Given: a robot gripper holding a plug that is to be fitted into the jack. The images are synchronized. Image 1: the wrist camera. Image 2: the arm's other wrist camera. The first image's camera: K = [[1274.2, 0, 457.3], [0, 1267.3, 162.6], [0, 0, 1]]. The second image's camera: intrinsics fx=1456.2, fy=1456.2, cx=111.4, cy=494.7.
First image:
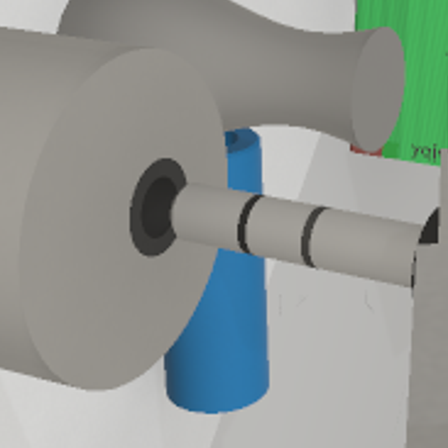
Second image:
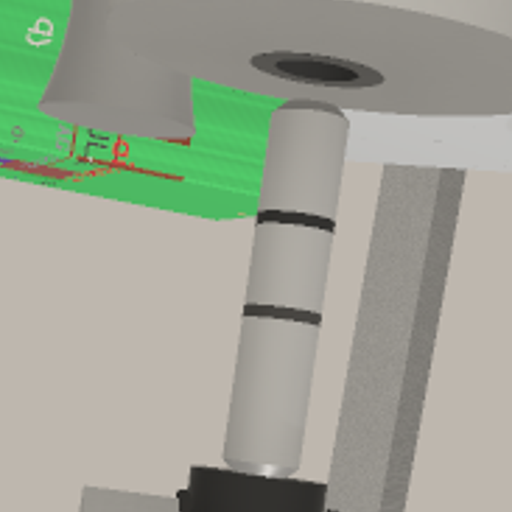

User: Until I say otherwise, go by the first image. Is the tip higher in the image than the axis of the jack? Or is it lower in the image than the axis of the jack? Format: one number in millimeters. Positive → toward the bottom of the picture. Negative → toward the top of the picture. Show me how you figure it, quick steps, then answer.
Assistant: Tip at [182, 210], jack at [159, 207]
Gap along the axis ≈ 2.9 mm
Pushed straight in, it lands at [160, 205]
Its miss has a component of 1.8 px toward the top of the picture
Scale that way ≈ 9.27 px/mm
Offset = 1.8 / 9.27 = 0.2 mm
Answer: -0.2

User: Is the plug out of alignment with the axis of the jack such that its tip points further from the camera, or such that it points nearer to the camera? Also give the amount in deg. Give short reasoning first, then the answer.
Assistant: If it were straight, the plug would be seen about 59° from end-on
It's seen about 56° from end-on
Its tail end leans 59 - 56 = 3° nearer to the camera, so its tip points further from the camera
Answer: Further, 3°

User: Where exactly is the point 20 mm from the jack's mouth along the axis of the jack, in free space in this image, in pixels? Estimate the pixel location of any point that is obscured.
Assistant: [325, 239]

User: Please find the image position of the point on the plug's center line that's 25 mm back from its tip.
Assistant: [391, 251]

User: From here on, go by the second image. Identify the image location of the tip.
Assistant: [312, 106]

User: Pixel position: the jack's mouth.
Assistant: [316, 70]

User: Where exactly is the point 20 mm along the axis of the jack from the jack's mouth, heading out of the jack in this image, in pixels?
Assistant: [274, 317]

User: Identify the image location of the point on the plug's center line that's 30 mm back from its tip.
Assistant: [259, 474]

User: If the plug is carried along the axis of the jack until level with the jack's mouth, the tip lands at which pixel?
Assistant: [318, 70]
